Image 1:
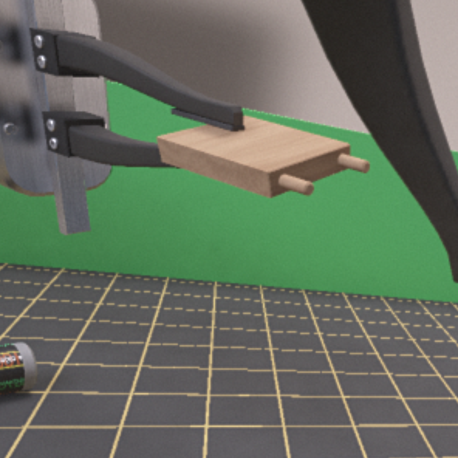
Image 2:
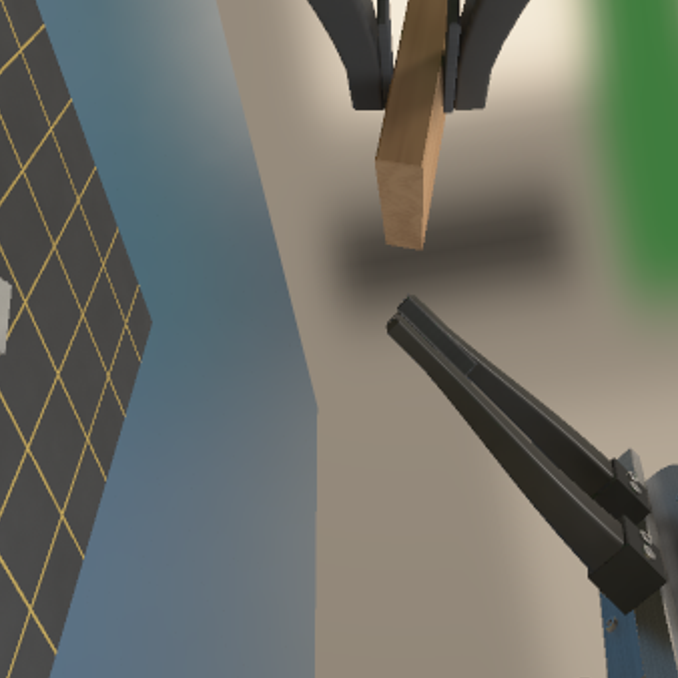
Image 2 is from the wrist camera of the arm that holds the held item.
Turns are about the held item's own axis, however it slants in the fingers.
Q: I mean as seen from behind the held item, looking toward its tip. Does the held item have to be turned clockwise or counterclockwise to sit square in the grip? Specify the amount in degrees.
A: 10 deg counterclockwise
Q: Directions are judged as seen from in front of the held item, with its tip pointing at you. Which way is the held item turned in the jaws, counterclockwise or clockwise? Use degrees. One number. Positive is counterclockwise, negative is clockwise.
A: +10
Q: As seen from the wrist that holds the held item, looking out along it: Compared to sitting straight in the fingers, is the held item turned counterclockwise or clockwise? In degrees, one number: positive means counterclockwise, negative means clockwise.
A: -10
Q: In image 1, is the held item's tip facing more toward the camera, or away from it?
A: Toward
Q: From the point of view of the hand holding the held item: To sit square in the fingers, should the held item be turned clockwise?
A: No
